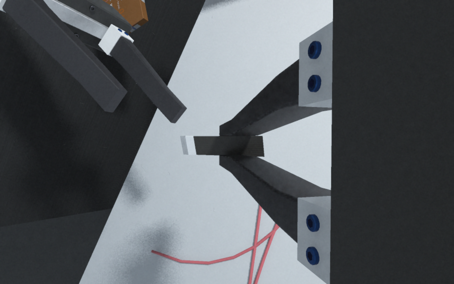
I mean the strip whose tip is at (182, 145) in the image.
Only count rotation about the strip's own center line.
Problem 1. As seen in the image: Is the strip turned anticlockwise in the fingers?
yes
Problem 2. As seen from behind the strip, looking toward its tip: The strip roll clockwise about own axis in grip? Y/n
no
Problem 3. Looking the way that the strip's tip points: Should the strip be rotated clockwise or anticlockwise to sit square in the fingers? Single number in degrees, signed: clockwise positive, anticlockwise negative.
19
